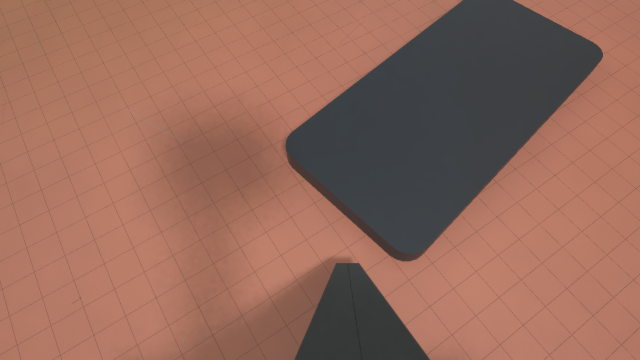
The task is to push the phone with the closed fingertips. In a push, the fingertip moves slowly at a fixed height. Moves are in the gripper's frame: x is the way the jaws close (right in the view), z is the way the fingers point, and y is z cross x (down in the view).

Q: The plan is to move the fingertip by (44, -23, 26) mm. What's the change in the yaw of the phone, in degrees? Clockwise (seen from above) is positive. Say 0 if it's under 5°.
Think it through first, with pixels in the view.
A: The push goes from (347, 269) to (444, 190).
In the view, it goes mostly right.
The center of mass is at (452, 100).
The push's line passes below the center of mass.
Pushing right, below the center of mass, turns it counterclockwise.
Answer: -10
